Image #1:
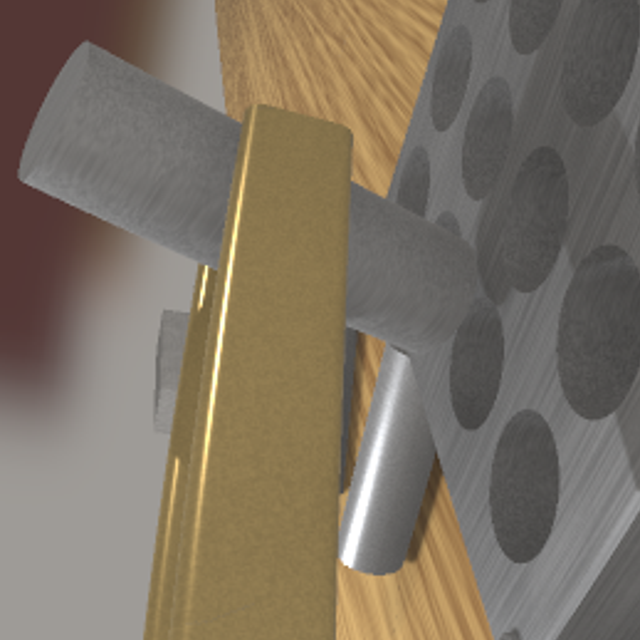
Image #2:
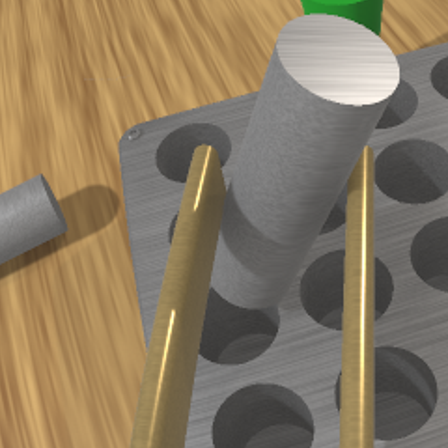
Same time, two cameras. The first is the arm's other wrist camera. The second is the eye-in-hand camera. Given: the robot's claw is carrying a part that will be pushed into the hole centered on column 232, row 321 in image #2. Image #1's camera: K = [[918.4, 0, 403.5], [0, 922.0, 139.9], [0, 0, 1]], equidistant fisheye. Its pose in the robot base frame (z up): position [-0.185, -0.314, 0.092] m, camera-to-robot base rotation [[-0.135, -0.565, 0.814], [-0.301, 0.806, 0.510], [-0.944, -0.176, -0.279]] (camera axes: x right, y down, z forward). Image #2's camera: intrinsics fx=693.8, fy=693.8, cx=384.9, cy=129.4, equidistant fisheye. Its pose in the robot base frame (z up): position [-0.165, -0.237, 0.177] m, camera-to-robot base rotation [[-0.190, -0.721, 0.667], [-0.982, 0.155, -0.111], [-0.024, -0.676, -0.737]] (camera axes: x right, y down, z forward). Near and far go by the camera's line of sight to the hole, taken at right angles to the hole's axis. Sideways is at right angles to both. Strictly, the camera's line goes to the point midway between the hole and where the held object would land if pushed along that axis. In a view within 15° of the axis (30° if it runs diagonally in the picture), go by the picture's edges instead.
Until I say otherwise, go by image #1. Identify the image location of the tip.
[433, 293]
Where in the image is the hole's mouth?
[475, 363]
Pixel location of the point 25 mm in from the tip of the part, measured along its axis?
[311, 237]
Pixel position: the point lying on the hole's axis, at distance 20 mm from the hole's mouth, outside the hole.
[359, 350]
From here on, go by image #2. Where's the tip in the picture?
[249, 269]
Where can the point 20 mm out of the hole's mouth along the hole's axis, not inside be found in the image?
[213, 279]
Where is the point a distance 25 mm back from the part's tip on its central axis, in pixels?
[274, 209]
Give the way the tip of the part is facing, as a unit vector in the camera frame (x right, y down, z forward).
[-0.35, 0.64, 0.68]
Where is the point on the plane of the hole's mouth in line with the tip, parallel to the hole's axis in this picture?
[255, 286]
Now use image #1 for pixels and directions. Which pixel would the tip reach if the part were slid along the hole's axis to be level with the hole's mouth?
[478, 299]
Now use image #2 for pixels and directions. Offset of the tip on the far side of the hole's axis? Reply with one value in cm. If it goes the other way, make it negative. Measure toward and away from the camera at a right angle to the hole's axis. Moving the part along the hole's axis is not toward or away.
0.7
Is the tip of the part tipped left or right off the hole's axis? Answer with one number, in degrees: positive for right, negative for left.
-20
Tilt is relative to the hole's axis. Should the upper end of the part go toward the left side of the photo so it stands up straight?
Yes
